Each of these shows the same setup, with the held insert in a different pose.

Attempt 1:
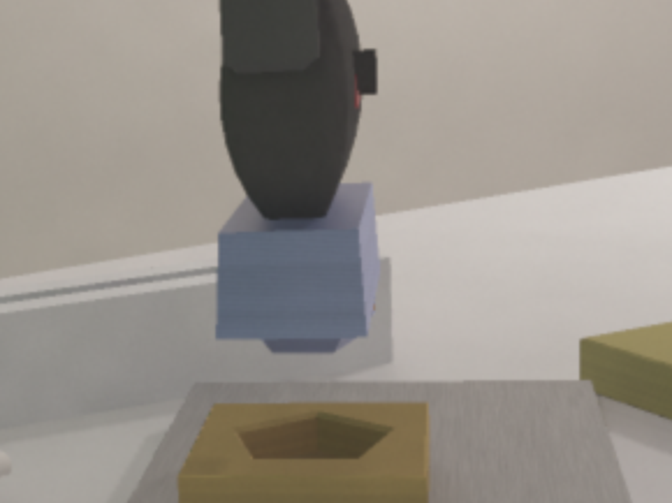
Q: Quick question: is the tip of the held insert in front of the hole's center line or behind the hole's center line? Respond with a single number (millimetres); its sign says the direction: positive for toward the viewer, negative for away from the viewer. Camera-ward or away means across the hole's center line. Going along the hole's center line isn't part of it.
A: 0.0
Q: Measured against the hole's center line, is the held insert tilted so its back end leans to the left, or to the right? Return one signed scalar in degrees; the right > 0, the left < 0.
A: 0
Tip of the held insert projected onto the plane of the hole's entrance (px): (310, 436)
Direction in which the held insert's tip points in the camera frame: [0.07, 0.97, 0.23]
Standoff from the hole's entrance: 18.7 mm

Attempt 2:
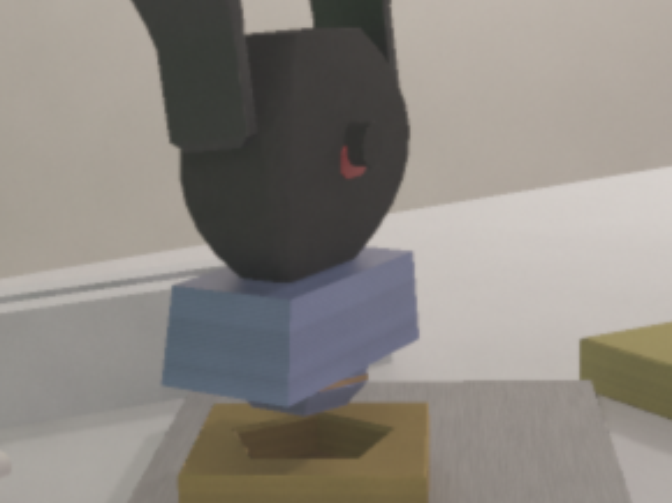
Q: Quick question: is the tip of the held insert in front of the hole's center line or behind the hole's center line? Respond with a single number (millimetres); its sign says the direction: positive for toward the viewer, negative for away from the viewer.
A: -1.5
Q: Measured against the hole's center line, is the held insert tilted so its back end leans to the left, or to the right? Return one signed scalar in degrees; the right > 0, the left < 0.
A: 3
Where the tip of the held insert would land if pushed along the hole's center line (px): (297, 434)
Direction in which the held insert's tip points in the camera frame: [0.01, 0.97, 0.23]
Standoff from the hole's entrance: 6.6 mm

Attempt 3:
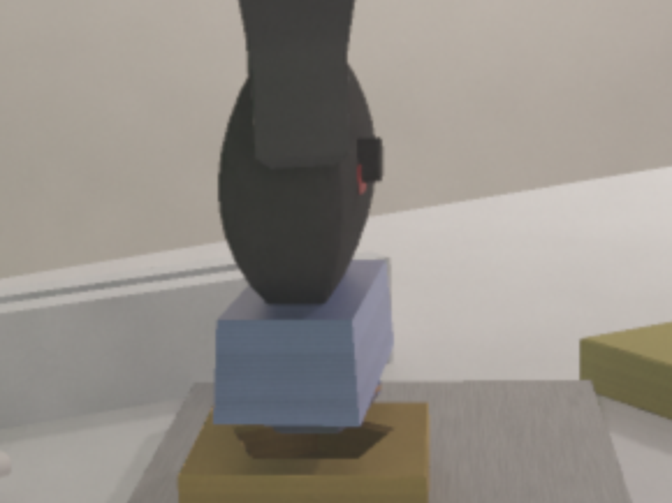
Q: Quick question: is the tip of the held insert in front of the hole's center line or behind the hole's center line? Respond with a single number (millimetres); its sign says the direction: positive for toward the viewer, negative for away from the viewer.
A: -2.0
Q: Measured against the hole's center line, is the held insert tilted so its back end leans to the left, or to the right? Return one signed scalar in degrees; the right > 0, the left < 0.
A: 0
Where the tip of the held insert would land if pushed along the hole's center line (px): (312, 433)
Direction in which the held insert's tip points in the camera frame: [0.07, 0.97, 0.23]
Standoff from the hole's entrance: 2.4 mm

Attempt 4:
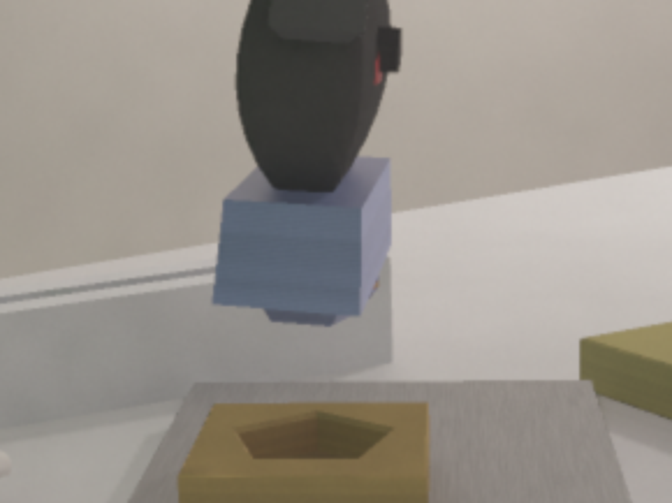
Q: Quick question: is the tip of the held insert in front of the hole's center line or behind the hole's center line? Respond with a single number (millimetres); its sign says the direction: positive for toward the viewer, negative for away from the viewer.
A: -3.6
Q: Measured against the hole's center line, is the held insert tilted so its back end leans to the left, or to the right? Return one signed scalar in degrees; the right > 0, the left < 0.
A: 5
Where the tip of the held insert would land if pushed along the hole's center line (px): (311, 430)
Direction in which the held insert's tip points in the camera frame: [-0.01, 0.96, 0.27]
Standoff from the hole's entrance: 23.7 mm
